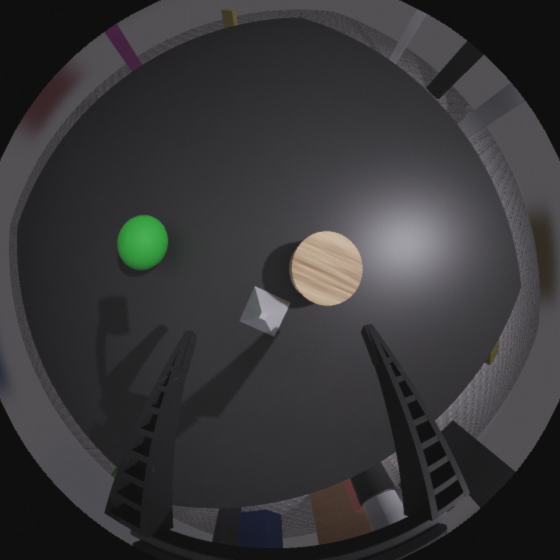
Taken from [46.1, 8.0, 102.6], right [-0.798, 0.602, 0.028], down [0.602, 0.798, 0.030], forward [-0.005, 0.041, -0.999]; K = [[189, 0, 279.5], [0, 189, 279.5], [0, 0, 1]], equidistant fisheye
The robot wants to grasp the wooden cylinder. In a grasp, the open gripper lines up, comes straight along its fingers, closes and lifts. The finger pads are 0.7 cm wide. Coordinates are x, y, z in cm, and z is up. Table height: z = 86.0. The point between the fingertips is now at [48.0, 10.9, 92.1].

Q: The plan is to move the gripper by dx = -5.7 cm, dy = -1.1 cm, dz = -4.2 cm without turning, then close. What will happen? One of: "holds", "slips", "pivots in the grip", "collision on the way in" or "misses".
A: holds
